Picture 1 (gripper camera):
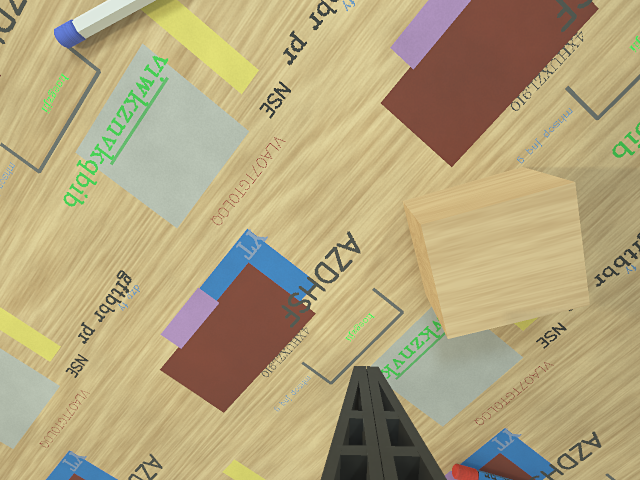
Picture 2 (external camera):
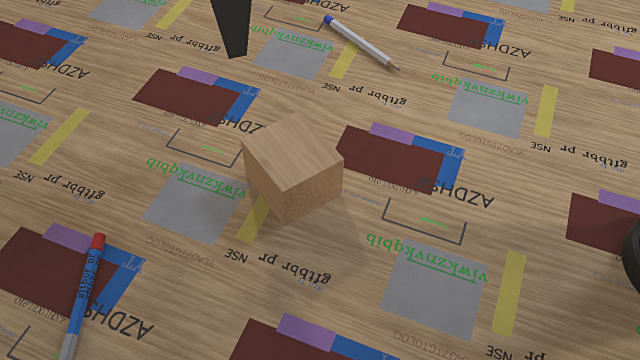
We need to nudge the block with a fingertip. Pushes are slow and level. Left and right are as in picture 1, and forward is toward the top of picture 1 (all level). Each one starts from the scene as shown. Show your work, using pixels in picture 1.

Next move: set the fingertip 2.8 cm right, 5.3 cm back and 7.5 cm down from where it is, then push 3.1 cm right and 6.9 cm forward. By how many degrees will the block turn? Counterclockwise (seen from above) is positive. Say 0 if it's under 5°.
Center of mass: (487, 248)
Path: (404, 378) to (478, 257)
Looking along the push, its line passes 0.2 cm right of the center of mass.
The fingertip meets that side 41° from head-on, so it slides along it, and the force ends up left of the center of mass.
That turns it clockwise.
Answer: -16

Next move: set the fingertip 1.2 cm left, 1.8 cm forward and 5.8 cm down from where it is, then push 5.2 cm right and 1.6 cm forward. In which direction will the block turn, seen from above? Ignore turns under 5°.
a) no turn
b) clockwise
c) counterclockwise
Center of mass: (487, 248)
Path: (328, 262) to (451, 229)
Looking along the push, its line passes 1.7 cm left of the center of mass.
Pushing on the left turns it clockwise.
Answer: b
